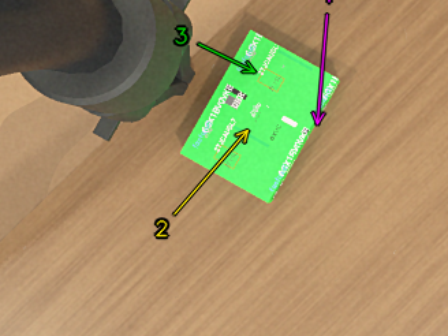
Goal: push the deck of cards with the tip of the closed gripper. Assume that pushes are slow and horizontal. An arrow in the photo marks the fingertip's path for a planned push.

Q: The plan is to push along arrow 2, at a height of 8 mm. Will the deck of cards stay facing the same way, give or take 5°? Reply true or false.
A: true
